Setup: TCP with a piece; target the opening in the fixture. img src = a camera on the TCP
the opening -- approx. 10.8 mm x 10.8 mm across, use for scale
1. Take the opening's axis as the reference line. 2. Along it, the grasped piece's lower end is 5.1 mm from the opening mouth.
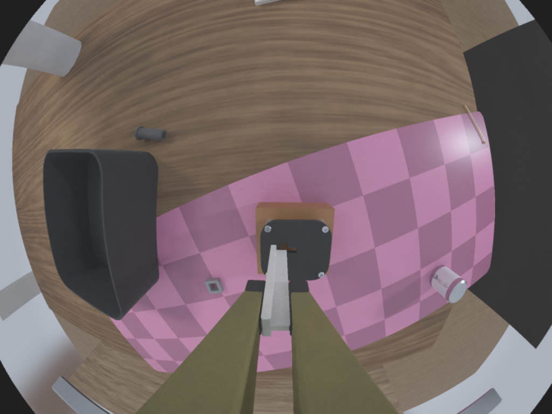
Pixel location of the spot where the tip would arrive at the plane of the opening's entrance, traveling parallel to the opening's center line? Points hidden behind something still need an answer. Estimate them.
[278, 249]

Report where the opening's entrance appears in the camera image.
[288, 250]

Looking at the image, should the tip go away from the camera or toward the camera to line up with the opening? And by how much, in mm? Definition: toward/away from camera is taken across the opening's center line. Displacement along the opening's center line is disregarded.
away, 1.3 mm

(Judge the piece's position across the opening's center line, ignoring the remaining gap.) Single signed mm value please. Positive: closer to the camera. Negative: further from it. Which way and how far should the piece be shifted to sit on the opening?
-1.3

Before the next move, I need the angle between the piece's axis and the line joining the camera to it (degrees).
24 deg

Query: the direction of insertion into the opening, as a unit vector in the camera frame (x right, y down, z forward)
[0.00, -0.23, 0.97]

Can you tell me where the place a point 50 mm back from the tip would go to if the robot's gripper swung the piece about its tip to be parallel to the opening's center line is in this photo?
[276, 296]

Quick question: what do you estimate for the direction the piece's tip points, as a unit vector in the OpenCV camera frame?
[0.00, -0.22, 0.98]

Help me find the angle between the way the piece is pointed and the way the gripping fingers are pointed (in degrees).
0 deg
